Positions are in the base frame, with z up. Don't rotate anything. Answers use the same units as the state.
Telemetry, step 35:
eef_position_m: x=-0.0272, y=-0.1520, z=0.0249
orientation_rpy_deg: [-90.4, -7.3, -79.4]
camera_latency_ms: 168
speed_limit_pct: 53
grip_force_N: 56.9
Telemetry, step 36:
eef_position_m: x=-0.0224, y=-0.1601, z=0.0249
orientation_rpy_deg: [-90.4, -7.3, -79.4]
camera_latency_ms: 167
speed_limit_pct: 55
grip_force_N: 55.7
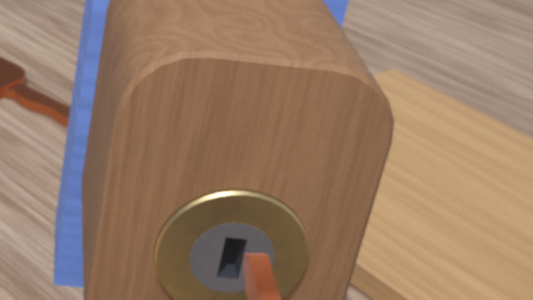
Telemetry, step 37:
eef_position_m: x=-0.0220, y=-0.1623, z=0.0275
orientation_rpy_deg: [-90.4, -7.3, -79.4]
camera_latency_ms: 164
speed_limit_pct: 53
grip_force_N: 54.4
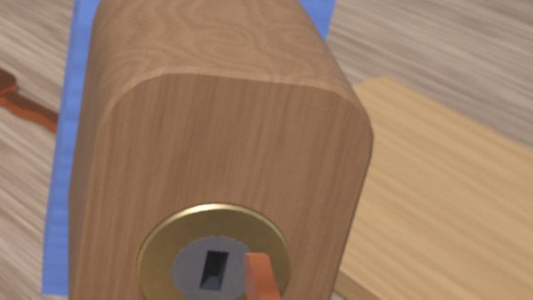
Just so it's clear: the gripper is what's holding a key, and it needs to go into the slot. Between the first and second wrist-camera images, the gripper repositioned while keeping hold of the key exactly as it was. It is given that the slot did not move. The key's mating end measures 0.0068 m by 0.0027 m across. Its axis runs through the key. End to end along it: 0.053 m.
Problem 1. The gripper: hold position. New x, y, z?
x=-0.0220, y=-0.1623, z=0.0275
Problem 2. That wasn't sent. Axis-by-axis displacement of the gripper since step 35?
x=0.0052, y=-0.0103, z=0.0026
